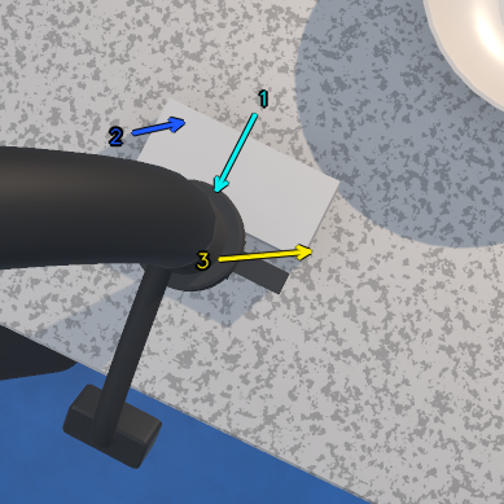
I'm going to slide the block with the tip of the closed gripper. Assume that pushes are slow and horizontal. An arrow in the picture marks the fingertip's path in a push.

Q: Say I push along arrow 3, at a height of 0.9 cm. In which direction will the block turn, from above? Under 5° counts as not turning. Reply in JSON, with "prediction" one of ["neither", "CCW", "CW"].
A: {"prediction": "CCW"}
